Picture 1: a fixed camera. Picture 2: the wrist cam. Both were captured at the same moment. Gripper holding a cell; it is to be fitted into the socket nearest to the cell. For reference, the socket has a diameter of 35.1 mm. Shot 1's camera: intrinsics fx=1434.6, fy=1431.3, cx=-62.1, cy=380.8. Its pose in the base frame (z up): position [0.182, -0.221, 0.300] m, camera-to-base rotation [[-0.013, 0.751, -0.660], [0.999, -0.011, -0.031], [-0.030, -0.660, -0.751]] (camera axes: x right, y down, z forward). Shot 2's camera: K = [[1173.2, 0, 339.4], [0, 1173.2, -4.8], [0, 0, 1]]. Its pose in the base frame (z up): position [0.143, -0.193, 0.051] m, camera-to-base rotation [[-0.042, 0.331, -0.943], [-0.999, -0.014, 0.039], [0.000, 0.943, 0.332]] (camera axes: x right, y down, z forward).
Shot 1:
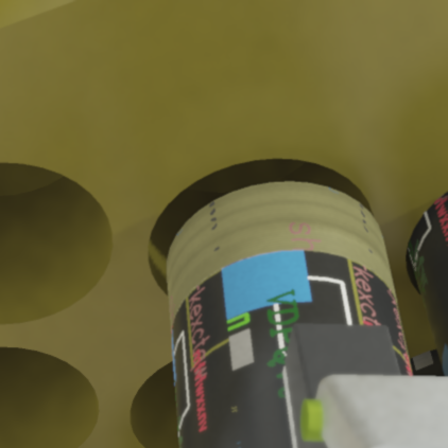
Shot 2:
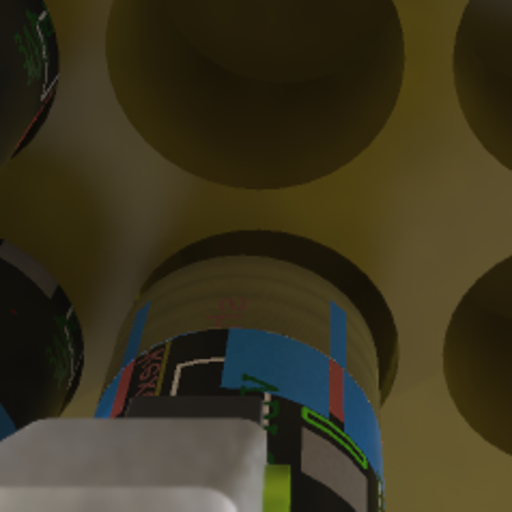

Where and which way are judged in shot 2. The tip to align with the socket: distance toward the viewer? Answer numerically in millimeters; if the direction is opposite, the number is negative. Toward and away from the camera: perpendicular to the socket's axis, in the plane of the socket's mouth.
0.4

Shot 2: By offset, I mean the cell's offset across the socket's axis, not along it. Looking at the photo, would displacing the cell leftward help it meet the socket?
No

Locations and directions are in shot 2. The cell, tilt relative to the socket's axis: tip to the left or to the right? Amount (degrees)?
2° left

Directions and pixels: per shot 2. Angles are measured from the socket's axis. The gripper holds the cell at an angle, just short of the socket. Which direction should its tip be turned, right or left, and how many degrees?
Right, 2 degrees
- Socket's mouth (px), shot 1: (259, 244)
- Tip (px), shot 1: (273, 260)
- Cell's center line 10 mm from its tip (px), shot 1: (280, 306)
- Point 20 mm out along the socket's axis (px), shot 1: (278, 337)
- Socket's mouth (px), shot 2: (262, 349)
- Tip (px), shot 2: (246, 368)
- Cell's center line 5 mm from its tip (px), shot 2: (243, 394)
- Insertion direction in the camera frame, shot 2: [0.04, -0.33, 0.94]
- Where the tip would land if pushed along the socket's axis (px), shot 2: (249, 349)
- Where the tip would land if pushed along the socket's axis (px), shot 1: (270, 244)
